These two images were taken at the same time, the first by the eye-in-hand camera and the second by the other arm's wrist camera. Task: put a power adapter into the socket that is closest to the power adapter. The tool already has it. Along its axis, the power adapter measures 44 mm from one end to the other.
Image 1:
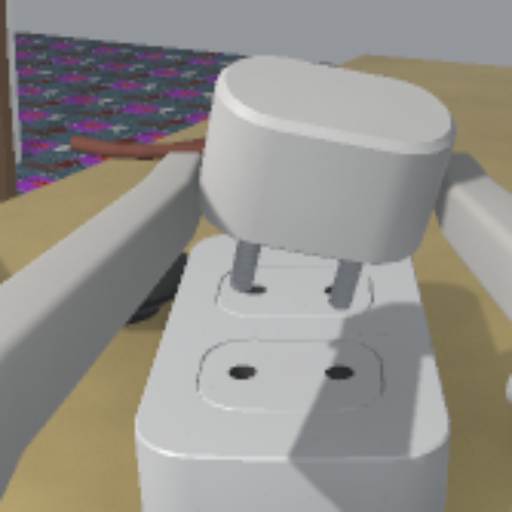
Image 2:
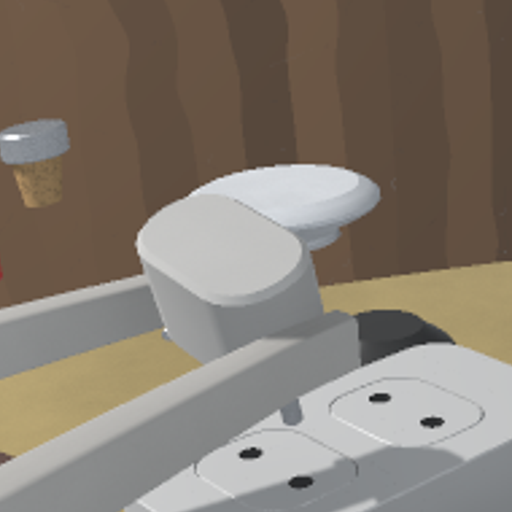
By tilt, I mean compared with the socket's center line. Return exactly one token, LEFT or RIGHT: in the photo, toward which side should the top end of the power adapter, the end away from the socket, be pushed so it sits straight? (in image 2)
RIGHT

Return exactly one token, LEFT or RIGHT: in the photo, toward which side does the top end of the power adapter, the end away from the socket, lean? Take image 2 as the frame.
LEFT

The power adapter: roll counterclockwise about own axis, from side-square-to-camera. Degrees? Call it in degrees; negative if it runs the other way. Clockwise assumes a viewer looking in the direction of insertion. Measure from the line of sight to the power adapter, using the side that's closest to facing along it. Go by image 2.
27

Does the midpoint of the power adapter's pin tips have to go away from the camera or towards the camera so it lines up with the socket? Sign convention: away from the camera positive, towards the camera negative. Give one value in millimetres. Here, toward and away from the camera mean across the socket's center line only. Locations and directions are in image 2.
0.2

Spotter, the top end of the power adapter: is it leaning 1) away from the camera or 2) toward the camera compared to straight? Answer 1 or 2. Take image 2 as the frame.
2
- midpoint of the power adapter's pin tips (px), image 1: (289, 295)
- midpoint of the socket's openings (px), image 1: (290, 372)
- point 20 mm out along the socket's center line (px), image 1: (289, 281)
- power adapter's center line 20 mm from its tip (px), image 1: (310, 213)
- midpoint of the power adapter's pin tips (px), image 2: (265, 399)
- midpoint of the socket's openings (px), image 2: (275, 467)
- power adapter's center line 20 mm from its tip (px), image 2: (245, 332)
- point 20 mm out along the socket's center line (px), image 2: (265, 386)
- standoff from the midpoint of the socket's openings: 17.1 mm
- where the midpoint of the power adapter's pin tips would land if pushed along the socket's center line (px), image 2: (274, 468)
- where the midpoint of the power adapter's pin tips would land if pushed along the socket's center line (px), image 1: (290, 373)

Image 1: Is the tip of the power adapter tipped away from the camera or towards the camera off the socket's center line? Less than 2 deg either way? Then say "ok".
away

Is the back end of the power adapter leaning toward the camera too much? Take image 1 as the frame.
Yes
